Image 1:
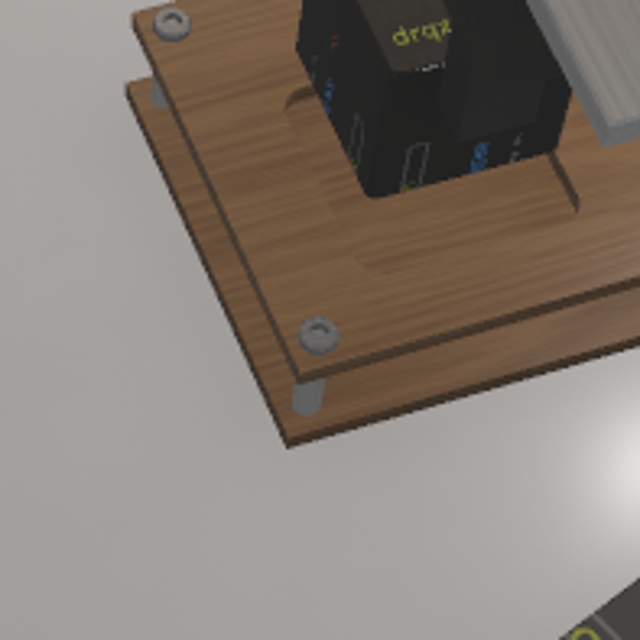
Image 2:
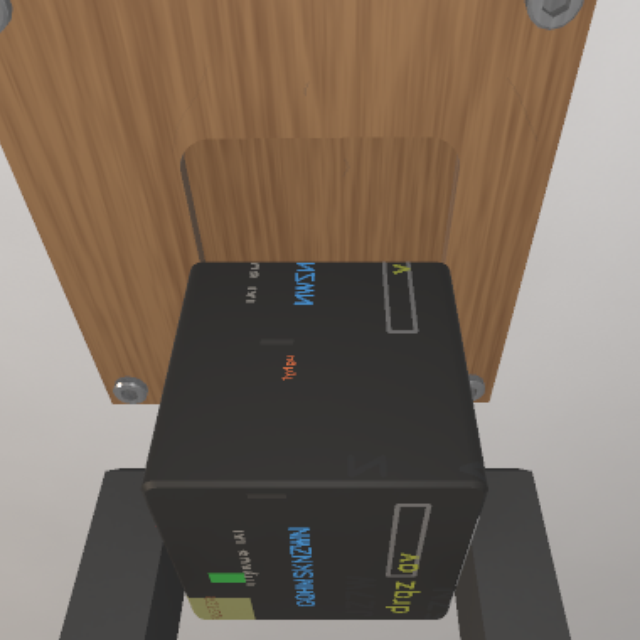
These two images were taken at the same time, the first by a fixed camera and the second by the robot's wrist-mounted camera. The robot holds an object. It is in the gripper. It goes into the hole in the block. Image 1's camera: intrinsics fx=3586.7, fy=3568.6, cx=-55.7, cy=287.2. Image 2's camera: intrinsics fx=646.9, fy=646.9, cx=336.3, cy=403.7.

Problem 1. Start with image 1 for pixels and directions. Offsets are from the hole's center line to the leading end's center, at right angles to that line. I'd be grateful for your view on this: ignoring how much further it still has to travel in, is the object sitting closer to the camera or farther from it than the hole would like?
closer
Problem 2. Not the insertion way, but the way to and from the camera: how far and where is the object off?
2.1 mm too close to the camera
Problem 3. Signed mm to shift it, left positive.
-3.0 mm
